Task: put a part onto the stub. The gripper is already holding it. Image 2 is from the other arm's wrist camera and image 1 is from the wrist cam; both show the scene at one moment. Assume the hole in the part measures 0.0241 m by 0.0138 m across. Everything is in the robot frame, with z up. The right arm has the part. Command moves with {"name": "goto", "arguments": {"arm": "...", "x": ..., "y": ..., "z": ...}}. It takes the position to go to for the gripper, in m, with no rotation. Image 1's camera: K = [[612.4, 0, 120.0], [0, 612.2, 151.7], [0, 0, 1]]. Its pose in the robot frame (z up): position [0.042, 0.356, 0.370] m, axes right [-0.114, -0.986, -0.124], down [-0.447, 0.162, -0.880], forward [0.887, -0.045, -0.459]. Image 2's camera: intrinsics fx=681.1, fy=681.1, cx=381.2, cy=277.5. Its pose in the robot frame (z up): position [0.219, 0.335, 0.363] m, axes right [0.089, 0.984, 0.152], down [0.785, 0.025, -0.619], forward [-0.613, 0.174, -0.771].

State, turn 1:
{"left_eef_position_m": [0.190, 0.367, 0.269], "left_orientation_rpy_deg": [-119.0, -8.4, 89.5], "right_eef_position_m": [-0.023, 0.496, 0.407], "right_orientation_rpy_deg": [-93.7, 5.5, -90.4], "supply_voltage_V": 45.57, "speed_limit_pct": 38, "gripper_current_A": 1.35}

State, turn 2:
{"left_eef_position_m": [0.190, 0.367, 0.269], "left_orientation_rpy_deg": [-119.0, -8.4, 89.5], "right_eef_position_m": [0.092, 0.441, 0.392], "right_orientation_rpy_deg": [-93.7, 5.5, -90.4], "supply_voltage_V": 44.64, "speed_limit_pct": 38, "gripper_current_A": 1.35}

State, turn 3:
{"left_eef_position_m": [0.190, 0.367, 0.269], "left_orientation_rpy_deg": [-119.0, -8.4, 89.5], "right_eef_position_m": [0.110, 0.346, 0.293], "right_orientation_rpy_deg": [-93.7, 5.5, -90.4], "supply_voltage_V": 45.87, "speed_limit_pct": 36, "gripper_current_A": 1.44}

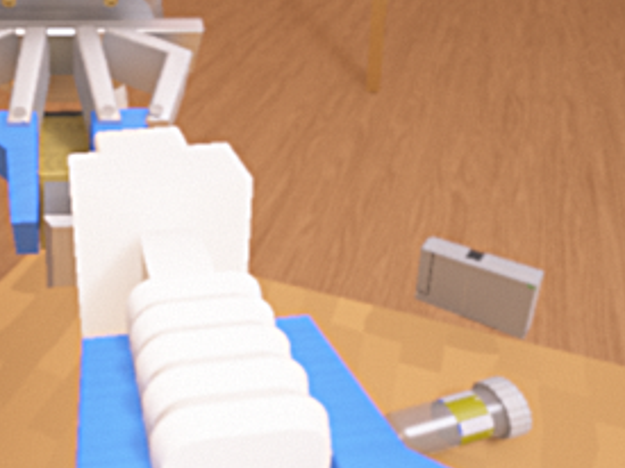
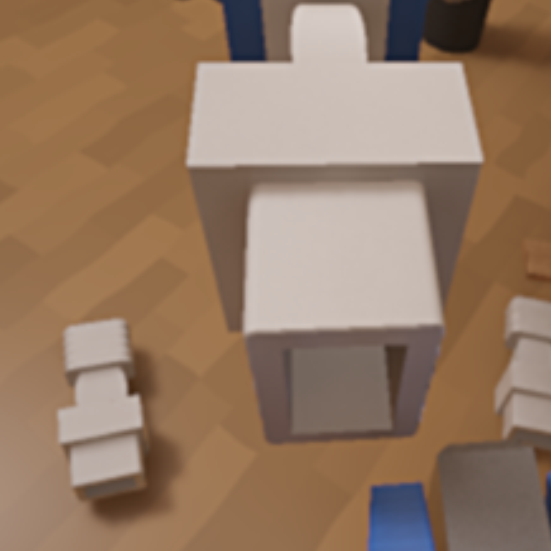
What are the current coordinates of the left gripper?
[0.190, 0.367, 0.269]
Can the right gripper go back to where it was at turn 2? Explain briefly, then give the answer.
Now at [0.110, 0.346, 0.293]
Move by [-0.018, 0.095, 0.099]
x: 0.110 - 0.018 = 0.092
y: 0.346 + 0.095 = 0.441
z: 0.293 + 0.099 = 0.392
Final answer: {"name": "goto", "arguments": {"arm": "right", "x": 0.092, "y": 0.441, "z": 0.392}}
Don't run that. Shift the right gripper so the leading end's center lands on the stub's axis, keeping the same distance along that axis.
{"name": "goto", "arguments": {"arm": "right", "x": 0.109, "y": 0.367, "z": 0.274}}
